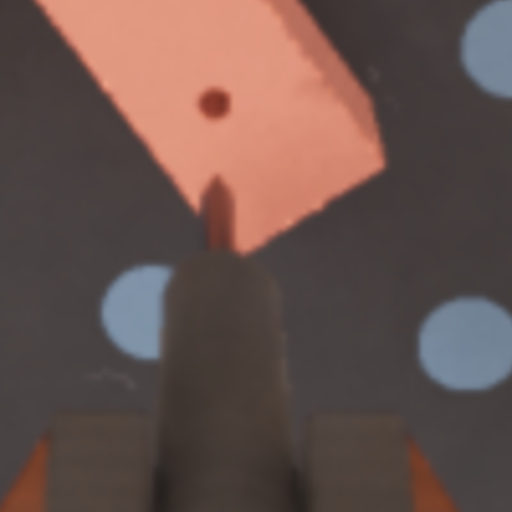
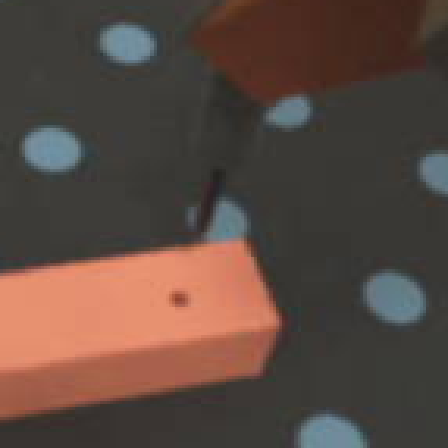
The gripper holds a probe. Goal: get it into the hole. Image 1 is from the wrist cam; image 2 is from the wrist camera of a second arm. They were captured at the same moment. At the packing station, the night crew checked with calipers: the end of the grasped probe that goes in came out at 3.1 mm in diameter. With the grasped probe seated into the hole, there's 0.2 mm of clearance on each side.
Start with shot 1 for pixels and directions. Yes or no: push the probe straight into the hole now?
Yes. It's lined up and straight, so push it straight in.
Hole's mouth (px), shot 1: (214, 104)
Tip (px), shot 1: (216, 175)
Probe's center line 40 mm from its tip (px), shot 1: (224, 442)
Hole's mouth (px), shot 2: (179, 298)
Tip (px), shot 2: (196, 242)
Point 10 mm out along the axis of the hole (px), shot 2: (190, 262)
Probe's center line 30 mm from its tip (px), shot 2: (234, 107)
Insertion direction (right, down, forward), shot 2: [-0.07, 0.56, 0.82]
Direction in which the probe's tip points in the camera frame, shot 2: [-0.07, 0.57, 0.82]
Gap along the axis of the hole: 15 mm
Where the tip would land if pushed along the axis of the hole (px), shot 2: (179, 298)
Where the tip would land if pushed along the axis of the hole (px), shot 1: (214, 104)
